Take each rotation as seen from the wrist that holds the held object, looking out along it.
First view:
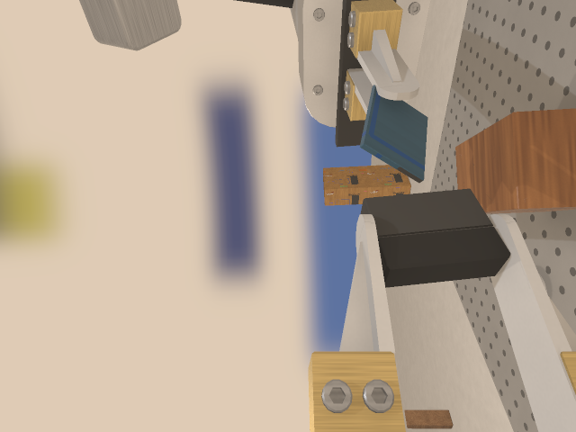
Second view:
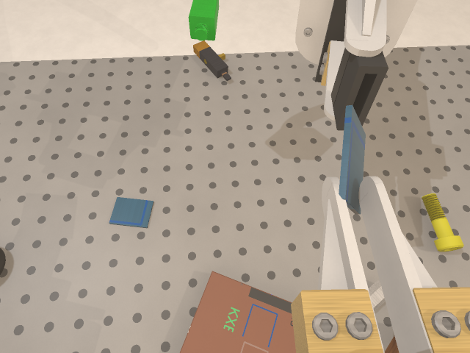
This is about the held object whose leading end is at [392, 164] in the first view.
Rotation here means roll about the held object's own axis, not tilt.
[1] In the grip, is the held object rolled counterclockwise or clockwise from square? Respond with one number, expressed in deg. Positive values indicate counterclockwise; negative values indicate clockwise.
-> 32.5
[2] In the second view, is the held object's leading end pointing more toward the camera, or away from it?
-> away
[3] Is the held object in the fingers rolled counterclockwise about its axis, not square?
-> yes
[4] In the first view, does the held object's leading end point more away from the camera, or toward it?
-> toward
